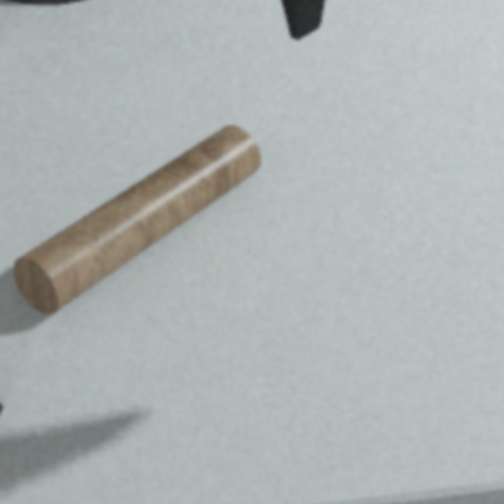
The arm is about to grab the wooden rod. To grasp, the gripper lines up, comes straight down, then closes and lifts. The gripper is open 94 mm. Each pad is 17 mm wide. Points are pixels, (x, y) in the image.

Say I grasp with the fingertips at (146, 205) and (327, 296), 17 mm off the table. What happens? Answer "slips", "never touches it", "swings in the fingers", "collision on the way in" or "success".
collision on the way in
